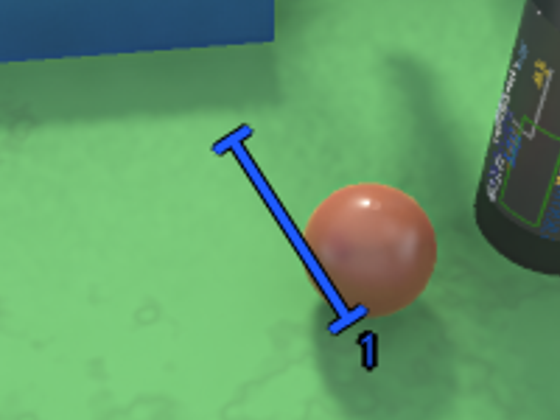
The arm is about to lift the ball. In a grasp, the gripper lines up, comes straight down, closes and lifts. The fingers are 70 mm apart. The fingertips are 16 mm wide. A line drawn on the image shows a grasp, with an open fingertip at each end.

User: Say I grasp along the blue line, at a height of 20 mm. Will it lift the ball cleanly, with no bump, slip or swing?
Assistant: No.
